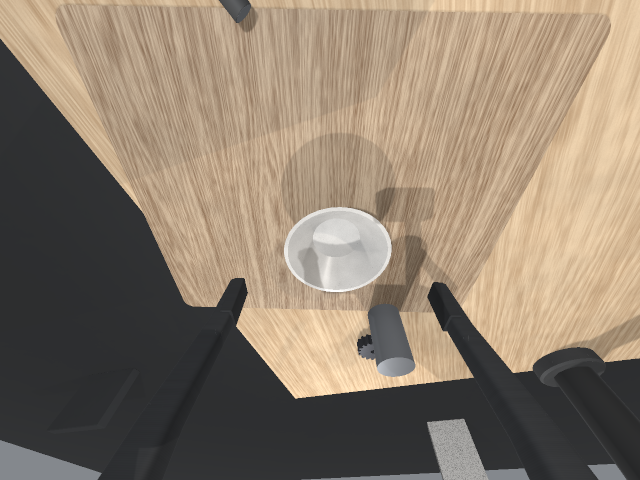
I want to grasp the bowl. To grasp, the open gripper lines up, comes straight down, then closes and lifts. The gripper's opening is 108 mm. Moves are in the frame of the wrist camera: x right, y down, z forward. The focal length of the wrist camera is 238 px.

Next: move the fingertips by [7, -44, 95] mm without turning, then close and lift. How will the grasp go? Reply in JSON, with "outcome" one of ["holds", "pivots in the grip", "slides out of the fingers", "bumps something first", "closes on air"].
{"outcome": "holds"}

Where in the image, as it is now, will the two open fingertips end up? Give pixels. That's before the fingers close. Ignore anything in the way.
[283, 222] and [391, 224]

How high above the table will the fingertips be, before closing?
13 mm
